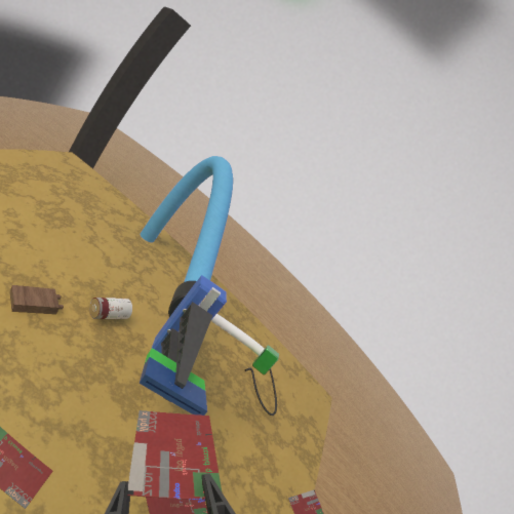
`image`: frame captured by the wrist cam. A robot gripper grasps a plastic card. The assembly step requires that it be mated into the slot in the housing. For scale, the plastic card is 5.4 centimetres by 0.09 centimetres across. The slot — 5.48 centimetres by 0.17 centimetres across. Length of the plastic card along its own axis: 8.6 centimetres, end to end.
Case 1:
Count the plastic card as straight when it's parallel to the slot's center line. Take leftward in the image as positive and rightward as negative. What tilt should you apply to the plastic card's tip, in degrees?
-2°
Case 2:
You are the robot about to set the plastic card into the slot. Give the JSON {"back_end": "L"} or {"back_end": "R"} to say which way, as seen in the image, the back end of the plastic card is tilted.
{"back_end": "R"}
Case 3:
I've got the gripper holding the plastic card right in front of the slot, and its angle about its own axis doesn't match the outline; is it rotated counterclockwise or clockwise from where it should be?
It's rotated 28° counterclockwise from where it should be.
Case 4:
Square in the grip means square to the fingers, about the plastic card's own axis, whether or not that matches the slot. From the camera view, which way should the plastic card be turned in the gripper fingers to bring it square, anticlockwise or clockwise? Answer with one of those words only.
anticlockwise
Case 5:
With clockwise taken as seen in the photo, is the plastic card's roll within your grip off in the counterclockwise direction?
No
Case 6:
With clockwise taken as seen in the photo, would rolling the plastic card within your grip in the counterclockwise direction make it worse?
No
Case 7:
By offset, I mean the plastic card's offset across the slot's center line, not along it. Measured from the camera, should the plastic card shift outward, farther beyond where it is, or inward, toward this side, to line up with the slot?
Outward
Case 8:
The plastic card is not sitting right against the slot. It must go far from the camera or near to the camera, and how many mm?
Far from the camera, by 2 mm.
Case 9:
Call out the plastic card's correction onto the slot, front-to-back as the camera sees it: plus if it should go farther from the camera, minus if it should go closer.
+2 mm
